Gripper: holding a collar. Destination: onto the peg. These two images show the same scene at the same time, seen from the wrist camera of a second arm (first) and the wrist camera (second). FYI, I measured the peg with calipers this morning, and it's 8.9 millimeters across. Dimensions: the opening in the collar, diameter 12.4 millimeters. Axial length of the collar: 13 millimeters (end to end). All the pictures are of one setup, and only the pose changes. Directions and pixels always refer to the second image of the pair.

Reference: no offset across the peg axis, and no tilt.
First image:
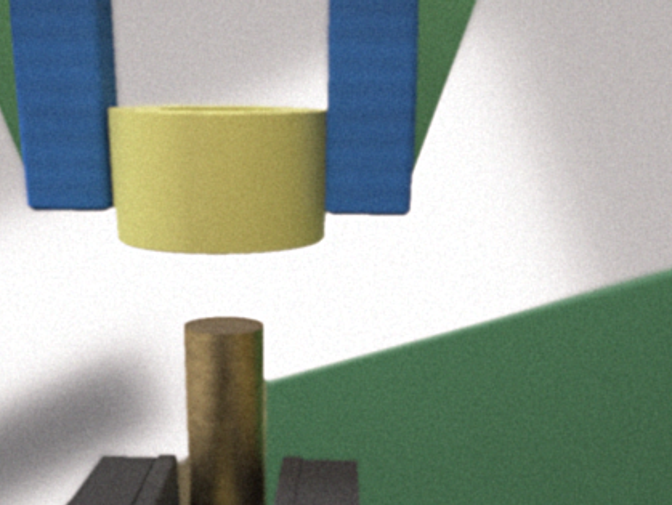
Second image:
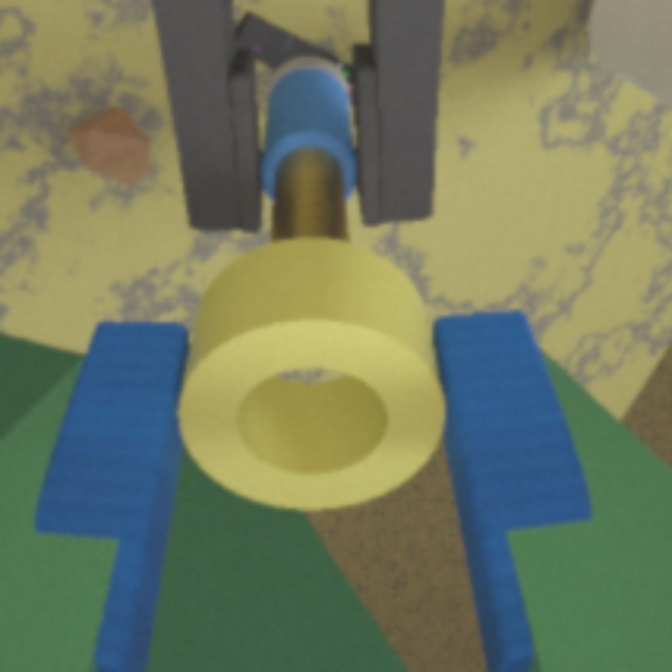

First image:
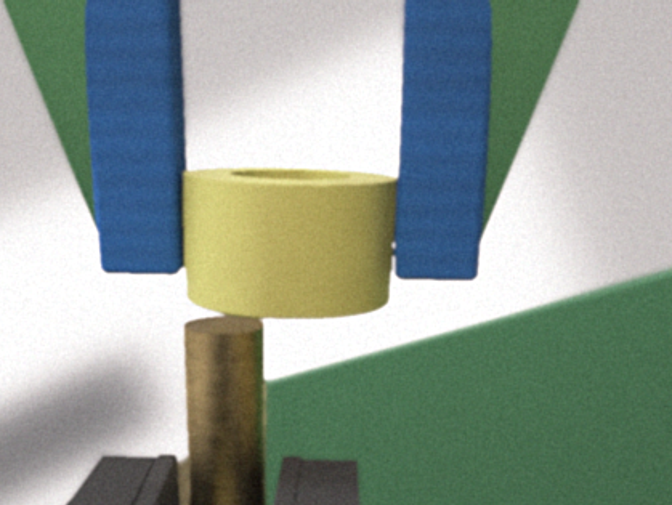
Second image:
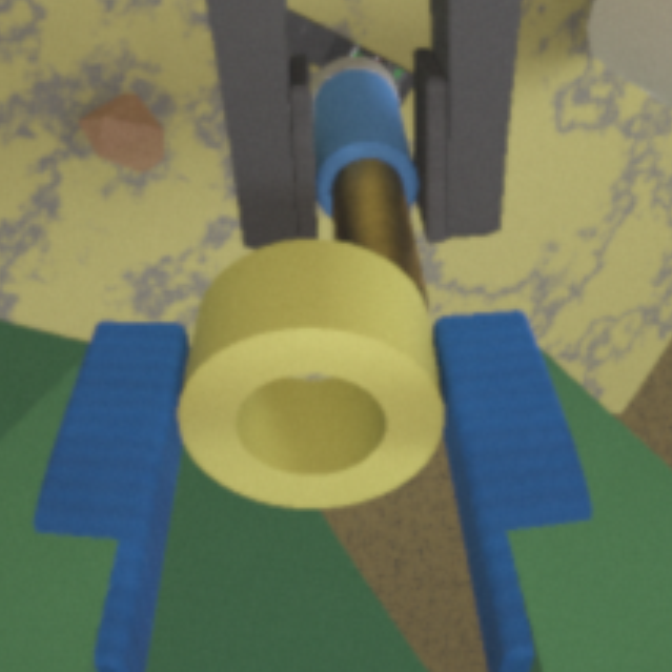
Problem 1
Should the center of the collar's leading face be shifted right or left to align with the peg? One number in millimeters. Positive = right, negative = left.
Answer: 6.9

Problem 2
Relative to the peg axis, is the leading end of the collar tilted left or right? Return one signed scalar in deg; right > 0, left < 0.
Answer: 1

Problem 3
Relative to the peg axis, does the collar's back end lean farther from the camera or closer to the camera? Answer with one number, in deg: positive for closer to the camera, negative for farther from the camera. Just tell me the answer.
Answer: -1
